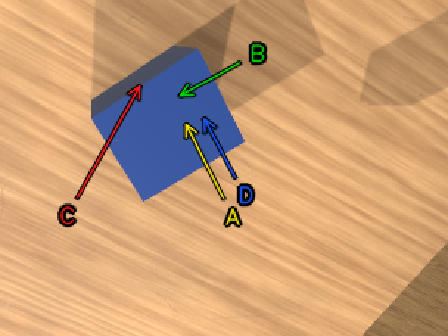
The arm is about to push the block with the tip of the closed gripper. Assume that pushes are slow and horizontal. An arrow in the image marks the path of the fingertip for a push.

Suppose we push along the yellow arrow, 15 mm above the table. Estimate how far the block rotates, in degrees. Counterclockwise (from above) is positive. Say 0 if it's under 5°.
15
